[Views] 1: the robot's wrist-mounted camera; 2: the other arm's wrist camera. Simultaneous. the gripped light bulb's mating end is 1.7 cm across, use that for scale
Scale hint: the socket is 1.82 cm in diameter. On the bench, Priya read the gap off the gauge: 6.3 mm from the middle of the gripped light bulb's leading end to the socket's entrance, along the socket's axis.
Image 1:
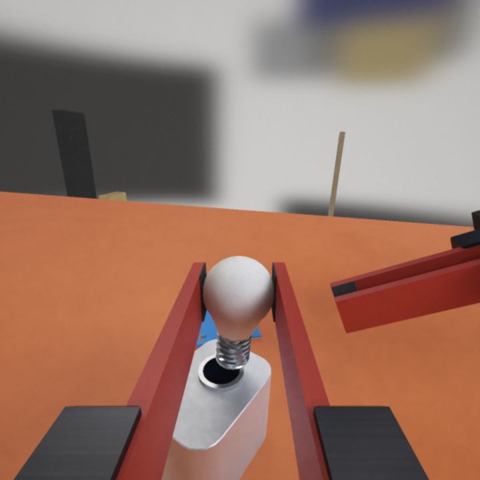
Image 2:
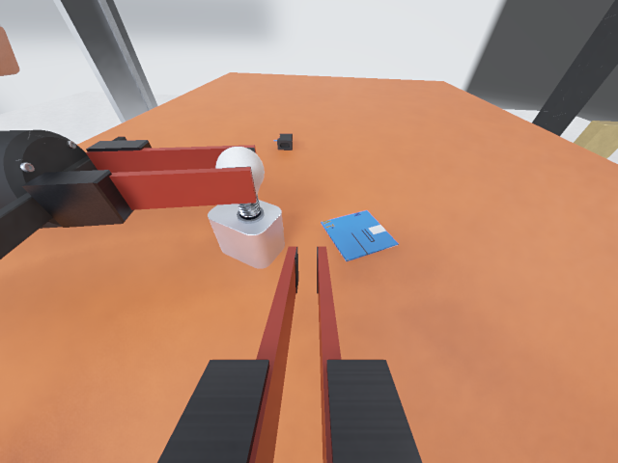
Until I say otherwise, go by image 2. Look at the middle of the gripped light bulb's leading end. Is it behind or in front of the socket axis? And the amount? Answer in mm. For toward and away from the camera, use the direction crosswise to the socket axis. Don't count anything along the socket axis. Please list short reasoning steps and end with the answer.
Image 2: lower end at (250, 210), socket at (250, 213)
Image 1: lower end at (232, 357), socket at (221, 369)
Let g be the gap along the axis, d the offset away from image 2's camera, and s the offset to the right in image 2
s ≈ 0.2 mm
In image 2 it looks 1.8 mm out along the axis: 0.8 g + 0.6 d = 1.8
In image 1 it looks 5.2 mm across the axis (right is positive): -0.99 d - 0.13 s = 5.2
Solving: g = 6.2 mm, d = -5.3 mm
Answer: In front, 5.3 mm
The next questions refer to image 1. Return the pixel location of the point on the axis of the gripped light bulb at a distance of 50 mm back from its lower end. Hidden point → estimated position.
(241, 264)
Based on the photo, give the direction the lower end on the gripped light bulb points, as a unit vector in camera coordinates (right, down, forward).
[-0.10, 0.94, 0.32]
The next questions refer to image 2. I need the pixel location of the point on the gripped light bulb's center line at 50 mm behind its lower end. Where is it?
(236, 152)
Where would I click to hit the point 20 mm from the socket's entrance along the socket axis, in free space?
(245, 193)
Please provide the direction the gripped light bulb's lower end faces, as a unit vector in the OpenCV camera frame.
[-0.05, 0.67, 0.74]
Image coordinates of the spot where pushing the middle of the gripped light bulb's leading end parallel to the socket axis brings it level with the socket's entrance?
(251, 216)
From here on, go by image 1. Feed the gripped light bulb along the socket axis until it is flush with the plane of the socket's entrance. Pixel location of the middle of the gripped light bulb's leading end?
(231, 367)
